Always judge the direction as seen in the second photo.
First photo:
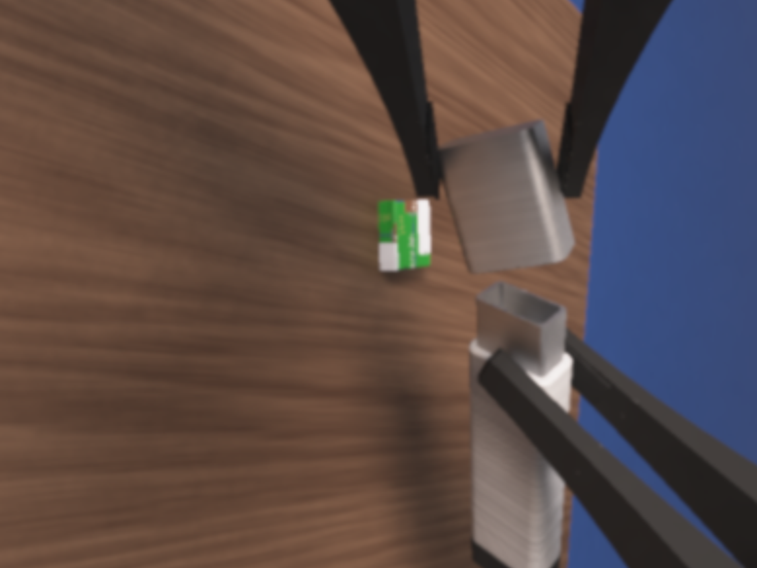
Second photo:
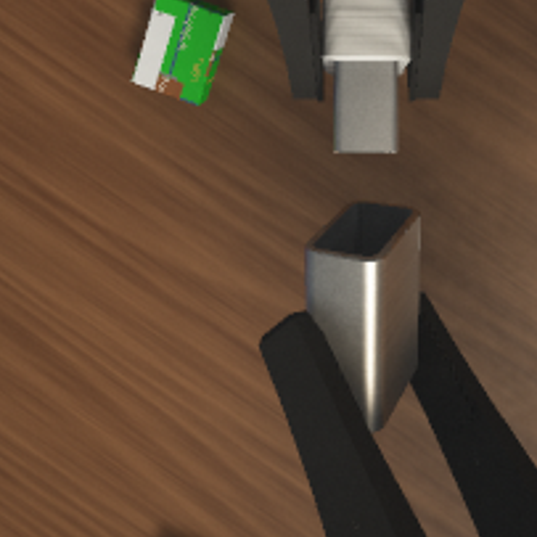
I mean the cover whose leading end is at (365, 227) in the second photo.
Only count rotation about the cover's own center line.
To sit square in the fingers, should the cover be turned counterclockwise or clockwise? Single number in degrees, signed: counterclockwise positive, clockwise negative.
-19
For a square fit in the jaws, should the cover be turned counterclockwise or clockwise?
Clockwise
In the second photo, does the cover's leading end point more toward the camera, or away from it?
Toward
